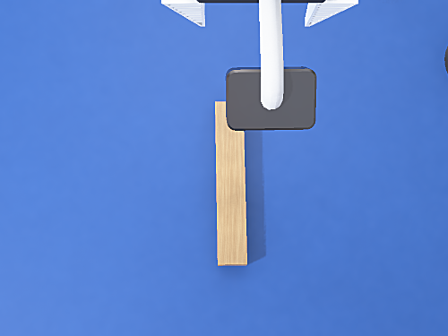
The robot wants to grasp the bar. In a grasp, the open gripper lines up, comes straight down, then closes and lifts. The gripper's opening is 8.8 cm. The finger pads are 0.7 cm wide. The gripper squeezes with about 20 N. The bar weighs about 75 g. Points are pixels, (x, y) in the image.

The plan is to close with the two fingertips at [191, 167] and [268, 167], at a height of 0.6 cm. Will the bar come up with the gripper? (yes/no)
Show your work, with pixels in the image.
Way in: clear.
The fingers overlap it by 1.5 cm from their tips.
Width at the pads: 3.1 cm
Once gripped, the pads press on it head-on.
Weight: about 75 g
Center of mass: [230, 182], 1.9 cm horizontally from the middle of where it's gripped
The pads can hold that.
Answer: yes
